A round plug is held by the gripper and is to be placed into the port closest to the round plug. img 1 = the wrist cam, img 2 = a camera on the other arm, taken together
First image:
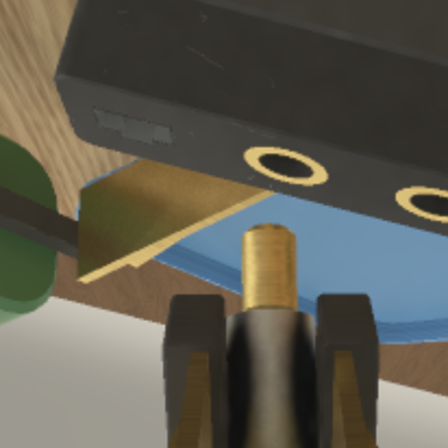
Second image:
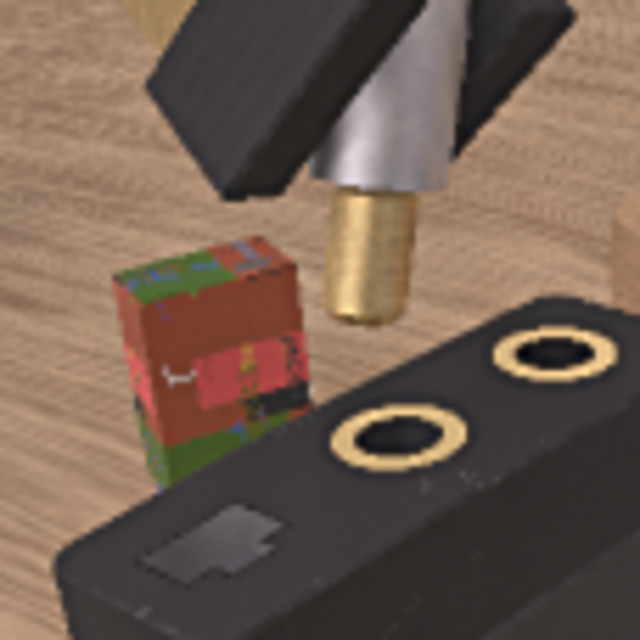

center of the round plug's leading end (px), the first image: (268, 229)
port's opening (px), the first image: (286, 166)
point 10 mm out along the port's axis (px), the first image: (270, 225)
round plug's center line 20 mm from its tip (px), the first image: (271, 359)
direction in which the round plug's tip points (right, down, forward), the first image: [-0.02, -0.99, 0.15]
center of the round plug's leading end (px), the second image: (362, 320)
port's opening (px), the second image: (398, 436)
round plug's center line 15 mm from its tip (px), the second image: (379, 170)
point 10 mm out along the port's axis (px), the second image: (390, 346)
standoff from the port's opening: 12 mm
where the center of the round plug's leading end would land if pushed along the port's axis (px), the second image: (372, 426)
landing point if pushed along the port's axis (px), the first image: (287, 157)
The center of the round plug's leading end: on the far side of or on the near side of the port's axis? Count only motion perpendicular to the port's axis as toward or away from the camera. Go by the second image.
far side
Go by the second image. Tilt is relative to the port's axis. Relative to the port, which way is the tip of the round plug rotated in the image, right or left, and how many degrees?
Left, 11 degrees
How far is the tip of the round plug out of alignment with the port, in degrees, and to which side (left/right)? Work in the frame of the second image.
11 degrees, left
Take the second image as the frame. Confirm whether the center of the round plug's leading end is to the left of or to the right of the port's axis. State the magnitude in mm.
2 mm left
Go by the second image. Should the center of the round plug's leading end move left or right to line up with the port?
right
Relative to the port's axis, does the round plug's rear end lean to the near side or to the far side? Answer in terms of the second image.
far side
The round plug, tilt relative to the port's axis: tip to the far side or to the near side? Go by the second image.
near side
